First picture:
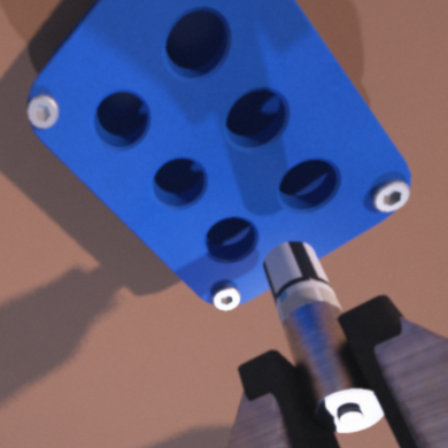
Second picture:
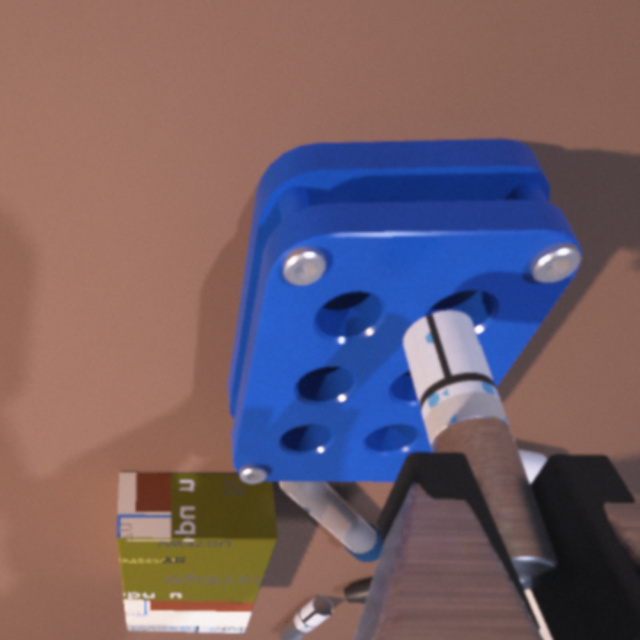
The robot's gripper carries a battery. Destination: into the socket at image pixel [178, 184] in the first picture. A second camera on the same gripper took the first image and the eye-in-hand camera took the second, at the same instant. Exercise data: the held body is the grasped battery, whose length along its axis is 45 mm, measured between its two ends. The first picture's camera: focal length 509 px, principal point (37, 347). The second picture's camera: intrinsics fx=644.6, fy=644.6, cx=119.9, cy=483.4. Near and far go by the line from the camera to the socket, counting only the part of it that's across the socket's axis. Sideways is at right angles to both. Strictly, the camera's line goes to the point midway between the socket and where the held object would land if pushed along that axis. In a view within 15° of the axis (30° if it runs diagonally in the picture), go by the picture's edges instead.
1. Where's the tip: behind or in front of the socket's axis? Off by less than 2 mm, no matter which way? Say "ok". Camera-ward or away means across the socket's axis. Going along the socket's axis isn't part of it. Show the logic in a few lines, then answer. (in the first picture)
The first picture: tip at (288, 261), socket at (178, 184)
The second picture: tip at (437, 333), socket at (421, 386)
Let g be the gap along the axis, d the offset away from the first picture's camera, and s the offset to the right in the first picture
s ≈ 18.5 mm
In the first picture it looks 19.8 mm out along the axis: 0.4 g + 0.9 d - 0.17 s = 19.8
In the second picture it looks -7.8 mm out along the axis: 0.81 g - 0.38 d - 0.46 s = -7.8
Solving: g = 10.6 mm, d = 20.8 mm
Final answer: Behind
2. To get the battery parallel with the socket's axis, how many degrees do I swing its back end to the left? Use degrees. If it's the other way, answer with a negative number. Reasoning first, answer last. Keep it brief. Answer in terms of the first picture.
Tip at (288, 261)
30 mm back along its center line: (324, 352)
If it were straight, that would be at (320, 350)
The difference has a component of 4.2 px to the right
At about 6.38 px/mm, that's 4.2 / 6.38 = 0.7 mm
Its back end leans asin(0.7 / 30) = 1° that way, so its tip points to the left
Final answer: 1
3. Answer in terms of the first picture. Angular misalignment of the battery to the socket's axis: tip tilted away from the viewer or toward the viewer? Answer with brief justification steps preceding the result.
If it were straight, the battery would be seen about 34° from end-on
It's seen about 36° from end-on
Its back end leans 36 - 34 = 2° away from the viewer, so its tip points toward the viewer
Final answer: Toward
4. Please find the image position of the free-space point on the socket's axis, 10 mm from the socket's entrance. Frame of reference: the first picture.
(179, 203)
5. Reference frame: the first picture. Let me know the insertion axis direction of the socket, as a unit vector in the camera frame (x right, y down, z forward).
[0.17, -0.65, 0.74]
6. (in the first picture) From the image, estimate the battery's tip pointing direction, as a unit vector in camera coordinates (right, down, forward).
[0.14, -0.67, 0.73]
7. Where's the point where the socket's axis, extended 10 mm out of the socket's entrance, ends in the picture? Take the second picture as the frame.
(431, 425)
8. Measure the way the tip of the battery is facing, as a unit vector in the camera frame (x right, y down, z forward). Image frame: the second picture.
[0.05, -0.84, 0.54]
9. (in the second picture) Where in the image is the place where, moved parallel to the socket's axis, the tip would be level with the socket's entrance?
(423, 288)
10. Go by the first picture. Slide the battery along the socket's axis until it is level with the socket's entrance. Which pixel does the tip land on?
(279, 237)
